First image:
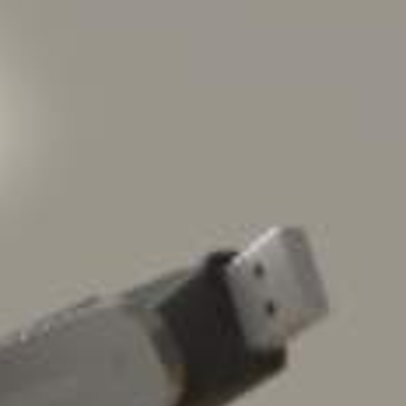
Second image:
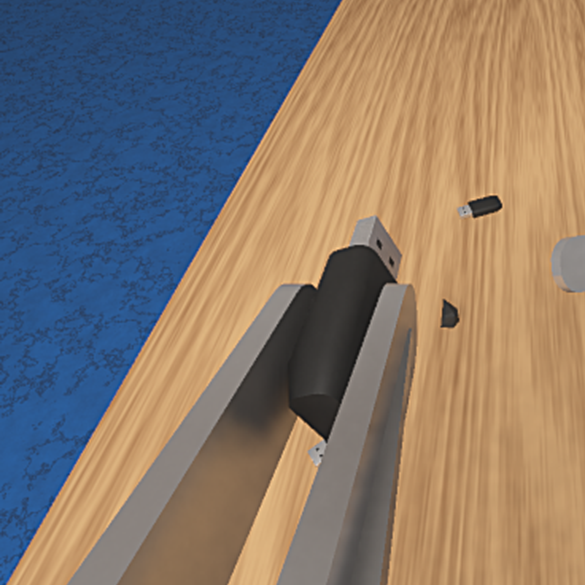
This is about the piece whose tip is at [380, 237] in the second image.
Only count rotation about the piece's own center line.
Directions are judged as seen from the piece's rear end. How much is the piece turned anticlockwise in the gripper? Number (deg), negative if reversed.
+20
